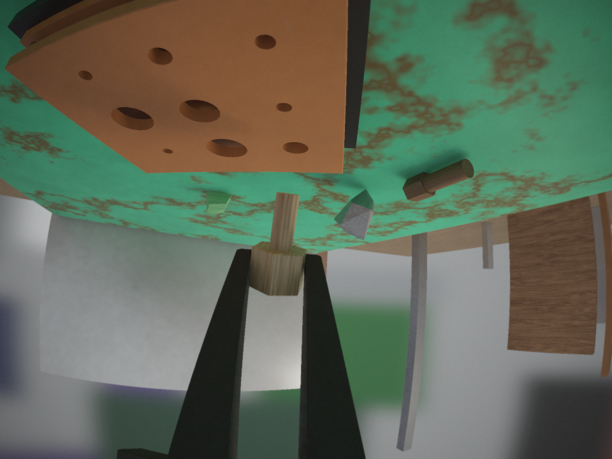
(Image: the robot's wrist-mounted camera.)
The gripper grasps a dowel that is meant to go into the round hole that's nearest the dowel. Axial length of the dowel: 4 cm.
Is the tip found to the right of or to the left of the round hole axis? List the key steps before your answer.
Tip at (288, 193), round hole at (295, 148)
Gap along the axis ≈ 20.7 mm
Pushed straight in, it lands at (292, 147)
Its miss has a component of 3.2 px left
Scale that way ≈ 2.36 px/mm
Offset = 3.2 / 2.36 = 1.4 mm
=> Left
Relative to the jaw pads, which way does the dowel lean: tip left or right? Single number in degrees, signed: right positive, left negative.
+3
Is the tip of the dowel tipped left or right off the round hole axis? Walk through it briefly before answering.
Tip at (288, 193)
30 mm back along its center line: (278, 265)
If it were straight, that would be at (282, 268)
The difference has a component of 4.6 px left
At about 2.49 px/mm, that's 4.6 / 2.49 = 1.8 mm
Its rear end leans asin(1.8 / 30) = 3° that way, so its tip points right
=> Right
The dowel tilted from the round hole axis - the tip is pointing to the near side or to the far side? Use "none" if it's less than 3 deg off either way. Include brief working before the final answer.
If it were straight, the dowel would be seen about 72° from end-on
It's seen about 93° from end-on
Its rear end leans 93 - 72 = 21° to the far side, so its tip points to the near side
=> Near side
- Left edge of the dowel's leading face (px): (276, 192)
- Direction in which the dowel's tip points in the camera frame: [0.15, -0.98, -0.14]
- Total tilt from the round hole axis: 21 deg
